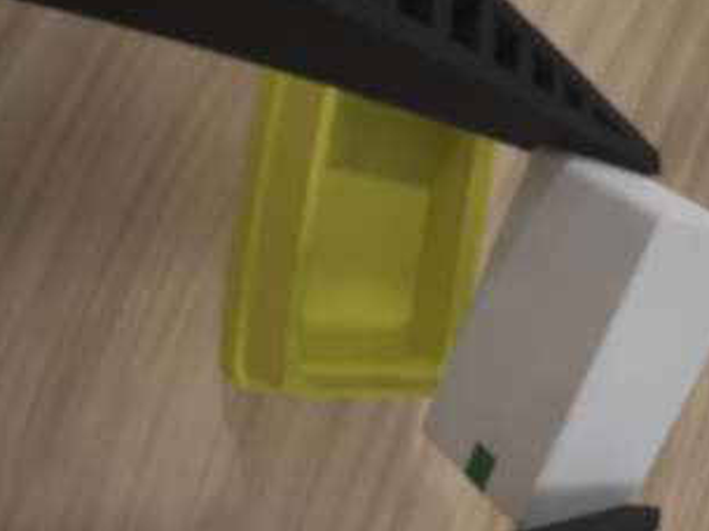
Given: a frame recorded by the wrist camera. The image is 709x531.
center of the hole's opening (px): (400, 227)
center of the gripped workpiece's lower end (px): (534, 300)
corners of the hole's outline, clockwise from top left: (353, 54), (491, 103), (448, 378), (302, 376)
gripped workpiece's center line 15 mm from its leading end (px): (596, 347)
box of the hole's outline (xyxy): [302, 54, 491, 378]
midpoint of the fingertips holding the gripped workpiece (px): (633, 340)
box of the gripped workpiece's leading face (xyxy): [419, 144, 645, 431]
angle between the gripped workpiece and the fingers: 81.9°
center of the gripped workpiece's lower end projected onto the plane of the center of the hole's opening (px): (434, 284)
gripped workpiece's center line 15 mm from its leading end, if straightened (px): (606, 312)
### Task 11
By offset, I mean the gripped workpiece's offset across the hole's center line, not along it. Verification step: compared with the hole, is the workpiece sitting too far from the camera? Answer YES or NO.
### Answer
YES
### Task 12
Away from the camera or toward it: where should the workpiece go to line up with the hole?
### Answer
Toward it
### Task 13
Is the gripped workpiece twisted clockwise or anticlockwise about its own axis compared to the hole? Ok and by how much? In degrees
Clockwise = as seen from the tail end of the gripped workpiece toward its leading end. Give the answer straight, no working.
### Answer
1.4° anticlockwise
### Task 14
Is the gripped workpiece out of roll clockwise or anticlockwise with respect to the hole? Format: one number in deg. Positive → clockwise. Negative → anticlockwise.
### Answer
-1.4
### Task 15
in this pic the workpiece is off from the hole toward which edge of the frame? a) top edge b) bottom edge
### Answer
b
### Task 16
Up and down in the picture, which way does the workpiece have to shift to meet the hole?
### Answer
Up
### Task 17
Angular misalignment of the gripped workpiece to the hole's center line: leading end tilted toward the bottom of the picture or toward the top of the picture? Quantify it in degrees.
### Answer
21.2° up
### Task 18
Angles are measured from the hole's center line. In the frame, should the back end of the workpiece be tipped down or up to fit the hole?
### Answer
up
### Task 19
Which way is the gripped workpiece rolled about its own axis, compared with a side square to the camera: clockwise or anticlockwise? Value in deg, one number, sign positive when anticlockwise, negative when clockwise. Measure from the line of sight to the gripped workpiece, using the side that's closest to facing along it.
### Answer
20.9
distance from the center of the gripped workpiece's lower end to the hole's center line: 13.5 mm
